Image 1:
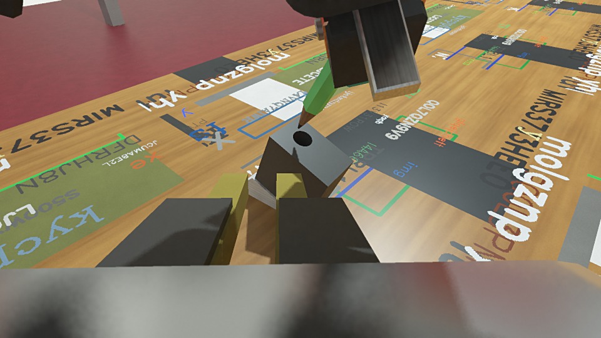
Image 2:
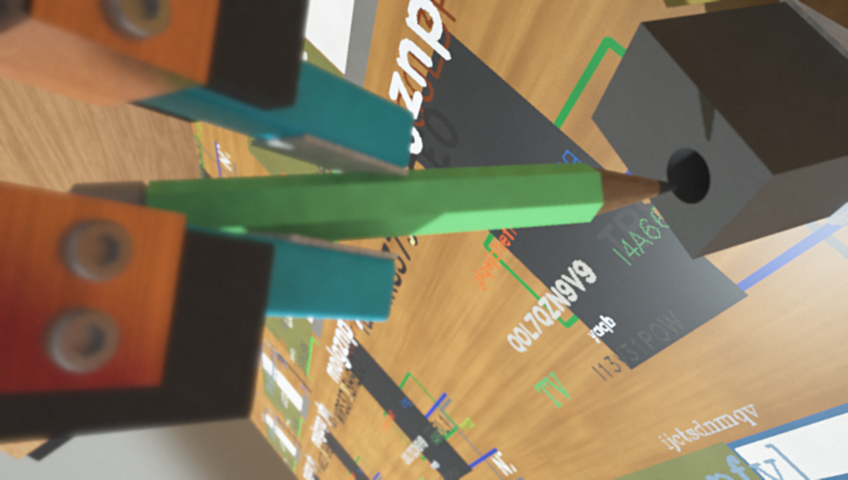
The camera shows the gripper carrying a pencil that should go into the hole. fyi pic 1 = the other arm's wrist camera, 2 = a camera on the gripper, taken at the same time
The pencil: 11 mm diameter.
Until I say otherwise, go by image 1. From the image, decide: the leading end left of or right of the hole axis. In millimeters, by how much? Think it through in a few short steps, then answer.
Leading end at (298, 127), hole at (302, 138)
Gap along the axis ≈ 7.9 mm
Pushed straight in, it lands at (294, 137)
Its miss has a component of 8.0 px left
Scale that way ≈ 1.75 px/mm
Offset = 8.0 / 1.75 = 4.6 mm
Answer: Left, 4.6 mm
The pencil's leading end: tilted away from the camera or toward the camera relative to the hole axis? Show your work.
If it were straight, the pencil would be seen about 47° from end-on
It's seen about 40° from end-on
Its back end leans 47 - 40 = 7° toward the camera, so its leading end points away from the camera
Answer: Away
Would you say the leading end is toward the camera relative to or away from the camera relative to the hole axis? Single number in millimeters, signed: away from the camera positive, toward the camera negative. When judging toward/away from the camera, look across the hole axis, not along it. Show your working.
Image 1: leading end at (298, 127), hole at (302, 138)
Image 2: leading end at (675, 186), hole at (687, 176)
Let g be the gap along the axis, d the offset away from image 1's camera, and s the offset to the right in image 1
s ≈ -4.6 mm
In image 1 it looks 4.3 mm out along the axis: 0.71 g + 0.7 d + 0.01 s = 4.3
In image 2 it looks 1.4 mm across the axis (down is positive): 0.78 d - 0.62 s = 1.4
Solving: g = 8.0 mm, d = -1.9 mm
Answer: -1.9
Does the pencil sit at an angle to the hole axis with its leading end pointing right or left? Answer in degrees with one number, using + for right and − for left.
-6
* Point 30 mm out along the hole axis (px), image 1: (320, 100)
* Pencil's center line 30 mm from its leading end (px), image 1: (320, 93)
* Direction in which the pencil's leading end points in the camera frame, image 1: [-0.36, 0.45, 0.82]
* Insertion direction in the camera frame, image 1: [-0.30, 0.58, 0.76]
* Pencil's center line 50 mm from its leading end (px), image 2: (429, 201)
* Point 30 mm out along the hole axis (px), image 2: (563, 207)
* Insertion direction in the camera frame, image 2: [0.92, -0.23, 0.32]
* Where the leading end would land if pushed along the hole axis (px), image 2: (706, 178)
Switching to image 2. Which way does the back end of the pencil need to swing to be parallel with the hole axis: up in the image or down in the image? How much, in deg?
Down, 9°
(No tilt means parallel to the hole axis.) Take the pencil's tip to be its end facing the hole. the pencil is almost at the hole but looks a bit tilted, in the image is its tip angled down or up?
its tip is angled down.
